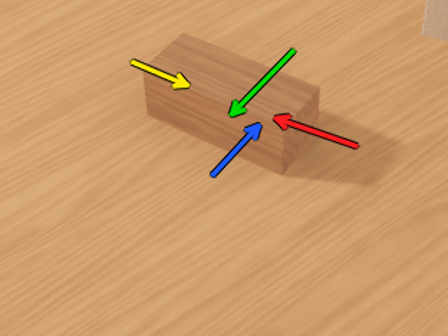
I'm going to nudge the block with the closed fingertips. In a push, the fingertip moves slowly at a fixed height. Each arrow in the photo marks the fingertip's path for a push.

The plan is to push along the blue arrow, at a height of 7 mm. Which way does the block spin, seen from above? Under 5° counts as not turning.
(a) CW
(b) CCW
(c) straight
b
